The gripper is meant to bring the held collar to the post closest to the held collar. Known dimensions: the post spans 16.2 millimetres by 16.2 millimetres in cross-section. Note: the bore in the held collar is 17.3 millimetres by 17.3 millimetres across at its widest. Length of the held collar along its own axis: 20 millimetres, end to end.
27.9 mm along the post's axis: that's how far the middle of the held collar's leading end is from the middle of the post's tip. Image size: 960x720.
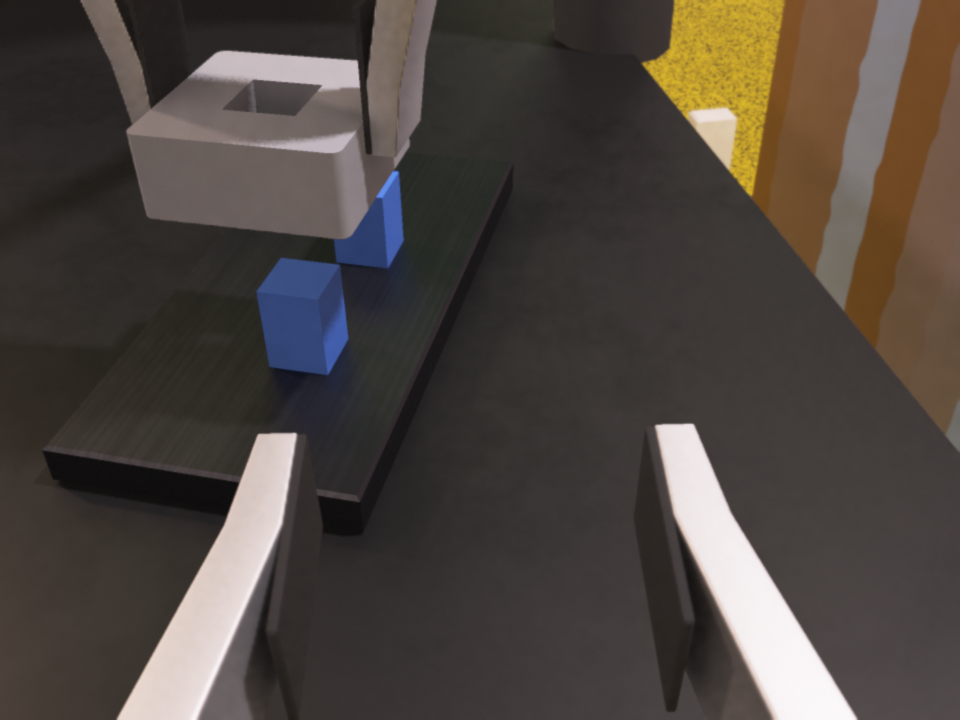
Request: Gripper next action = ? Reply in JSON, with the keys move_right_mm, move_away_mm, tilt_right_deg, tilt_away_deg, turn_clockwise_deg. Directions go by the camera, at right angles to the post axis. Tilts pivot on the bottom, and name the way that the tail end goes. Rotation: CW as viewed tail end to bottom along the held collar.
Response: {"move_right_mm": -0.1, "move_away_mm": -0.3, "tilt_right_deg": 0, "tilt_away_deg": 0, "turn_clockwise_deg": 0}

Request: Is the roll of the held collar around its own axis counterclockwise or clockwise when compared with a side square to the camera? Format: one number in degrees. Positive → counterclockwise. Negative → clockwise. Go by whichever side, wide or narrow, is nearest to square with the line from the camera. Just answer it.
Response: -26
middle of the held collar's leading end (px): [285, 178]
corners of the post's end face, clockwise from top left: [280, 257], [339, 264], [317, 299], [256, 291]
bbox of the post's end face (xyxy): [256, 257, 339, 299]
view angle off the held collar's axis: 63°
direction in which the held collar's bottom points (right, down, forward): [0.02, 0.79, 0.61]
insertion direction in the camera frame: [0.01, 0.79, 0.61]
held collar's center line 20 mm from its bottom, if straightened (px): [273, 99]
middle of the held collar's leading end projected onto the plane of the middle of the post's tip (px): [299, 277]
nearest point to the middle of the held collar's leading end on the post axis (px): [284, 179]
